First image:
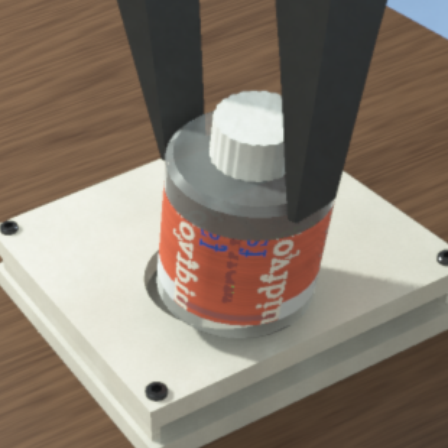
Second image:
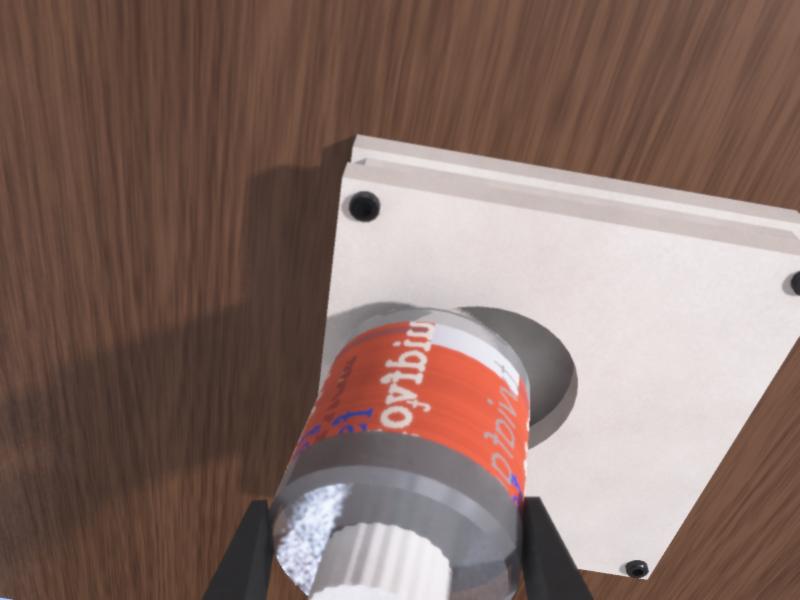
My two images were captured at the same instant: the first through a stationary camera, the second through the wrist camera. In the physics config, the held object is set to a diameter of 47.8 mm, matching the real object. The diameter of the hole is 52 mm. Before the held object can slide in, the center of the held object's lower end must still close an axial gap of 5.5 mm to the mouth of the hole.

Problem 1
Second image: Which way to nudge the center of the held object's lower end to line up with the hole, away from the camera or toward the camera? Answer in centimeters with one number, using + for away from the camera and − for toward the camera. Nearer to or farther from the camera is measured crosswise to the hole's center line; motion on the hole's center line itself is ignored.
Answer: 0.68

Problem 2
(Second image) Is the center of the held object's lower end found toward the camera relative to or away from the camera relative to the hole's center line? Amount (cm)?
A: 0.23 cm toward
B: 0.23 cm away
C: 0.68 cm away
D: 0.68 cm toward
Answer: D
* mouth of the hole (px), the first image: (225, 274)
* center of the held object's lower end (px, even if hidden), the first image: (234, 286)
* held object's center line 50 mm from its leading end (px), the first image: (253, 156)
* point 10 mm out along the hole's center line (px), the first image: (225, 250)
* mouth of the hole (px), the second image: (473, 390)
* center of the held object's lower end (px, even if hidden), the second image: (430, 383)
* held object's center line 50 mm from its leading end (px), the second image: (388, 562)
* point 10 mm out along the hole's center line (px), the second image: (474, 417)
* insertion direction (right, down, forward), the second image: [0.07, -0.56, 0.82]
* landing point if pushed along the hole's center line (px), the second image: (431, 368)
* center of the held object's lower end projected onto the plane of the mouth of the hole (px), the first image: (233, 299)

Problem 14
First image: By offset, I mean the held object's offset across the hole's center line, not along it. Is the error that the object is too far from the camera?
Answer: No

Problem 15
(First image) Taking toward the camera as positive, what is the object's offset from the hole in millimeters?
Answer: 12.2 mm
